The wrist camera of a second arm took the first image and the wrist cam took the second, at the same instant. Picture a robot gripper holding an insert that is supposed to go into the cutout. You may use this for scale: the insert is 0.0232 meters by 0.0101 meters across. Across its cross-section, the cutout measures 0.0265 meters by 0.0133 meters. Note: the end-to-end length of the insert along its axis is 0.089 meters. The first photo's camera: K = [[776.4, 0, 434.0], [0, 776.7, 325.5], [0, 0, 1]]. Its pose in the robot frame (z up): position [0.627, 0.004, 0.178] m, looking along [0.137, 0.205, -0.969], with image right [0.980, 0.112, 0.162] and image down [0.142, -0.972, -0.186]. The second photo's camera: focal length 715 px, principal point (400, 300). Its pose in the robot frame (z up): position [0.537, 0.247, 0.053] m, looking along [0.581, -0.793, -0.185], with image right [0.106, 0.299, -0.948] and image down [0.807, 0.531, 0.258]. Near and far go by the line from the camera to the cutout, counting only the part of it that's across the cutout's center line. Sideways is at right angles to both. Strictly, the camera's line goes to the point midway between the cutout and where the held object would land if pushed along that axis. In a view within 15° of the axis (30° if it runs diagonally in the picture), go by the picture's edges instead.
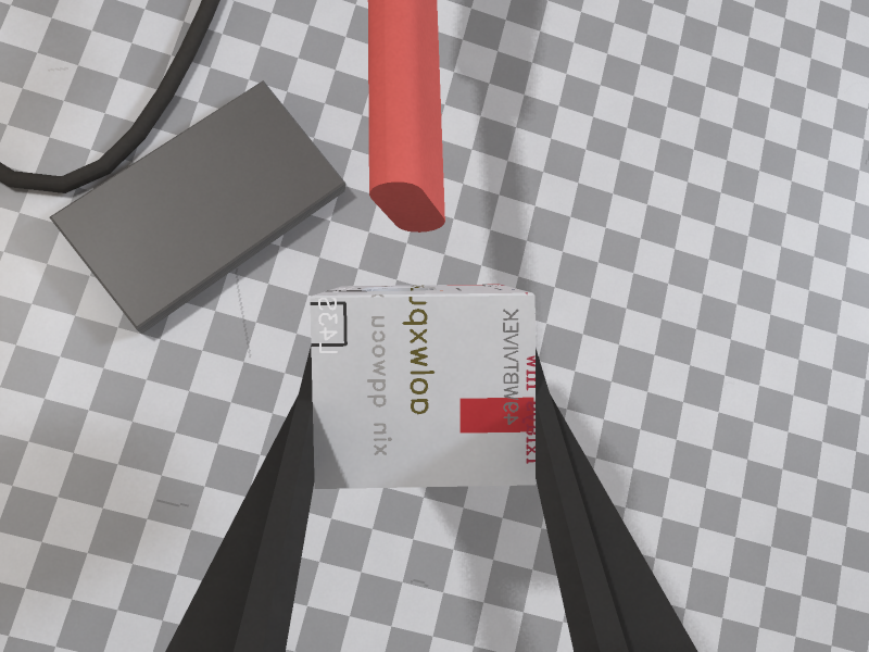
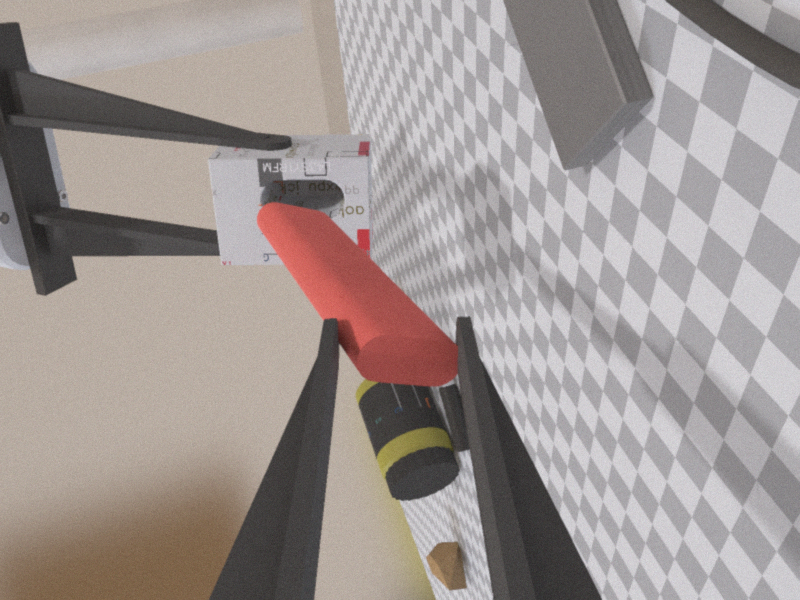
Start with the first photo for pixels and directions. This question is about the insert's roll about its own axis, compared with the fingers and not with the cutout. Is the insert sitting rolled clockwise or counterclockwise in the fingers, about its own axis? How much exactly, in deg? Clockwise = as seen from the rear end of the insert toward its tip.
Clockwise, 19°

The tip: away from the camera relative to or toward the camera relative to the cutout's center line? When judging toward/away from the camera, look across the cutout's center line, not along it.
Toward

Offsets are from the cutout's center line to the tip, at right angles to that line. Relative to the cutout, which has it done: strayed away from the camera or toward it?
toward

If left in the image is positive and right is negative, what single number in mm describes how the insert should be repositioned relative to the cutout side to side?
+2.0 mm

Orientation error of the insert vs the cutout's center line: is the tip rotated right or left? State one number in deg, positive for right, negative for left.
0

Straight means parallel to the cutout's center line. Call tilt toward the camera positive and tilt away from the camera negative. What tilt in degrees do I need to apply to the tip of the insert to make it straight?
-21°

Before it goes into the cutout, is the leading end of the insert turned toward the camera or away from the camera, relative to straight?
toward

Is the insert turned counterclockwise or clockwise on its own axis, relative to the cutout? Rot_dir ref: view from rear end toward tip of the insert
Clockwise
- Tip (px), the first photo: (408, 208)
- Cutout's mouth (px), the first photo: (399, 288)
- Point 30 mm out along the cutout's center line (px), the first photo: (397, 131)
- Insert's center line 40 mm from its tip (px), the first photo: (404, 31)
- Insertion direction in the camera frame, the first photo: [0.01, 1.00, 0.08]
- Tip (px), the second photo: (294, 222)
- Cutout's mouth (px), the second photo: (303, 200)
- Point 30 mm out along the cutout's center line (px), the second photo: (291, 234)
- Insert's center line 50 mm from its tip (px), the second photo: (348, 286)
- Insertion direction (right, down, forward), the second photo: [-0.02, -0.44, 0.90]
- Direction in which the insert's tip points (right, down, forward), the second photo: [-0.38, -0.39, 0.84]
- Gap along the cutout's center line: 15.3 mm
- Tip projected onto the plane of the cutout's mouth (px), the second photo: (300, 206)
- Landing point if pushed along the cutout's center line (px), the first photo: (409, 288)
